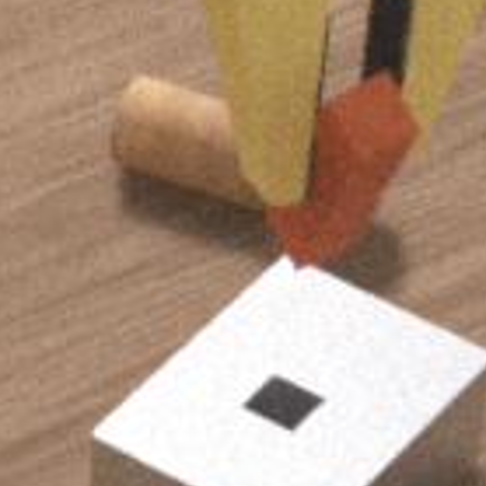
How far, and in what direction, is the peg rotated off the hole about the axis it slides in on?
24 degrees clockwise

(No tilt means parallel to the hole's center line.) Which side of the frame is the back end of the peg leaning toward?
Right

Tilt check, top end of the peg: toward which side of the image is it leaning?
Right

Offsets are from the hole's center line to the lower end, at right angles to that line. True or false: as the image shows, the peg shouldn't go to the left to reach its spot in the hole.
False

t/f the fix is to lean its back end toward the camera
false

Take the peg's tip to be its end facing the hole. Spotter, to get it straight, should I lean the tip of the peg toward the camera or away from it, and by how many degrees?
Toward the camera, 34°

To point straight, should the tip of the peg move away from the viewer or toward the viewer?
toward
